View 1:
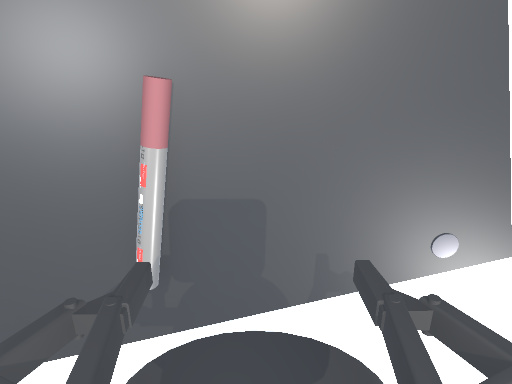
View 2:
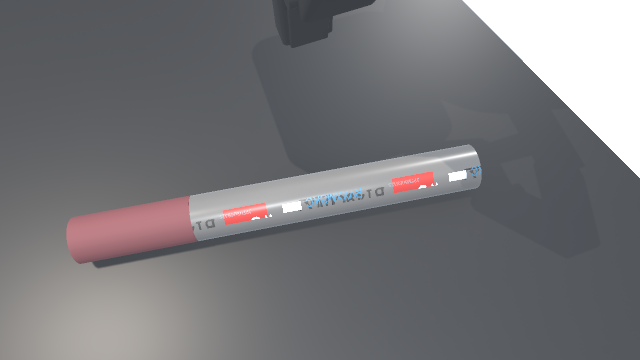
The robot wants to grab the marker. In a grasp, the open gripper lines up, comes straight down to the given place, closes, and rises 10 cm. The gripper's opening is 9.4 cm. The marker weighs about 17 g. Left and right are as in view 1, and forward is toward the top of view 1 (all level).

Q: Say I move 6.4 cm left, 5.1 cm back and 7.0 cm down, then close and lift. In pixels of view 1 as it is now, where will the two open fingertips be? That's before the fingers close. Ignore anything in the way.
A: (96, 280) and (229, 279)

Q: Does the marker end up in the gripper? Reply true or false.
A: true

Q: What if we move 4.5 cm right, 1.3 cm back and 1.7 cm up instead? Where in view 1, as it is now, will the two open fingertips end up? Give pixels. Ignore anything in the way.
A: (249, 320) and (466, 317)

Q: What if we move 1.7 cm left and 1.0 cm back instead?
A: (118, 291) and (315, 289)
